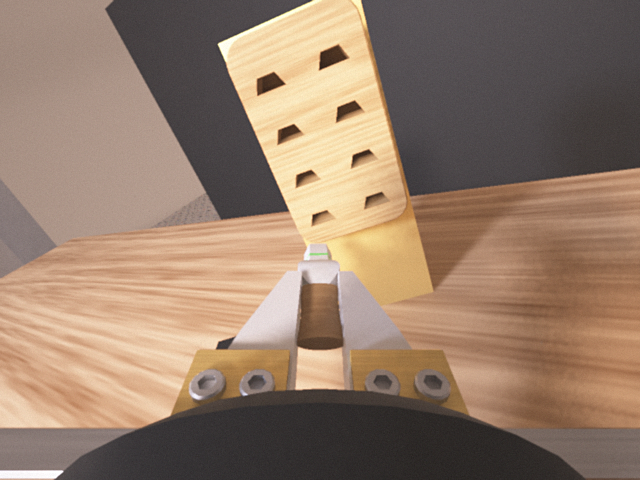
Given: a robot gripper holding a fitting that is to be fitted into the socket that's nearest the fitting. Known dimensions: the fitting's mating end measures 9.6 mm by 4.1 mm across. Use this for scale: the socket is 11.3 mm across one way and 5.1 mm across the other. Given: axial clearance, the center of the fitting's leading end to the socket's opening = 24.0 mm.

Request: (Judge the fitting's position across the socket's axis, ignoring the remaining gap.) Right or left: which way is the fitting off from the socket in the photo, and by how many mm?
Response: Left, 1 mm
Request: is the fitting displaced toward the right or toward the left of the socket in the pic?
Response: toward the left
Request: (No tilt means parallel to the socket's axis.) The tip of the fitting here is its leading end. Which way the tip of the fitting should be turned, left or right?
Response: It should be turned to the right.
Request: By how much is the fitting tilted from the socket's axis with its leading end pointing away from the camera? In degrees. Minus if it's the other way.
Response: 4.7
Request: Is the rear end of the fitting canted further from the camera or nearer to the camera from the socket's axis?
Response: Nearer
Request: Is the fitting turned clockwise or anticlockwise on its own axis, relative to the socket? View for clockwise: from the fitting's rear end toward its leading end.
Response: Clockwise
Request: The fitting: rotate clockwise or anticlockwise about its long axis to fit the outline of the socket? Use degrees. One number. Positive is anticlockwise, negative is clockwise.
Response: 19.8
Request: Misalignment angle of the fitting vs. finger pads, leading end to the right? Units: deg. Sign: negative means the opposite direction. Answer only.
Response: -1.1
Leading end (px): [318, 248]
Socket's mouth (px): [321, 217]
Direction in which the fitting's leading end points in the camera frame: [-0.02, -0.39, 0.92]
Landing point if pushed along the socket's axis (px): [319, 220]
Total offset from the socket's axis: 2 mm
